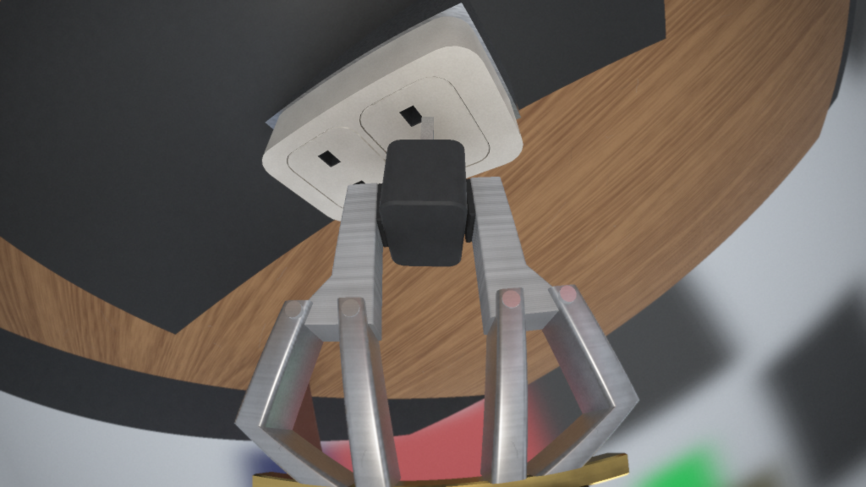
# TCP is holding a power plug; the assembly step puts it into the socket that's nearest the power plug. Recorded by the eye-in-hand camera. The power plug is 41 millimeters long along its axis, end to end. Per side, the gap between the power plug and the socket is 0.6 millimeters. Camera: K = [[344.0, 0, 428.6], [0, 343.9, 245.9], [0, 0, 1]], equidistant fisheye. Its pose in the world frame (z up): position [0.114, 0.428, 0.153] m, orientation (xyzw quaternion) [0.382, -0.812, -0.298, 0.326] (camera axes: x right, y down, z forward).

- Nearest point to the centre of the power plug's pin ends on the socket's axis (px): x=427, y=142
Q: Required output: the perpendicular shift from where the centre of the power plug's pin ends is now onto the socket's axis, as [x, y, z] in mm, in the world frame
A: [1.1, -0.3, 0.1]
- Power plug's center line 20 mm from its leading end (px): x=427, y=186
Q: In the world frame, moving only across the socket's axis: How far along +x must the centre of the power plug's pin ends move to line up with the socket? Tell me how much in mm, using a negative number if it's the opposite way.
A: 1.1
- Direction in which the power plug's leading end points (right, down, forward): [0.03, -0.88, 0.47]
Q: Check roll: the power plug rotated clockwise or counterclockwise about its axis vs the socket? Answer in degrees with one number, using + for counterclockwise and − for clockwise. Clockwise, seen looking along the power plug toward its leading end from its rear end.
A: -28
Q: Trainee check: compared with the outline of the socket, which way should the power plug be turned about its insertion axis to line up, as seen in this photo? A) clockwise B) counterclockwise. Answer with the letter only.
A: B
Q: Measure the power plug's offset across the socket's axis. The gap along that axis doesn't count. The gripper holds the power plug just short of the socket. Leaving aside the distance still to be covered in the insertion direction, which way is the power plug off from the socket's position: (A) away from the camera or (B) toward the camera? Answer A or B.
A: A
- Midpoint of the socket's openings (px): x=427, y=135
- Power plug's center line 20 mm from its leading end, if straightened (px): x=430, y=185
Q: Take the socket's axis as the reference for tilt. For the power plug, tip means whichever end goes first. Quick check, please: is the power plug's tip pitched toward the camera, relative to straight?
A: Yes
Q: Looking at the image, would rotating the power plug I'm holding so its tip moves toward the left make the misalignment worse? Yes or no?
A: No
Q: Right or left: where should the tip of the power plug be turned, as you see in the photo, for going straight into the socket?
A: left
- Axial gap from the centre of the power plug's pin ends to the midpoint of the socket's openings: 3.8 mm
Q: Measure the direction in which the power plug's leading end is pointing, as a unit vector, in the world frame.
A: [0.00, -0.38, -0.92]
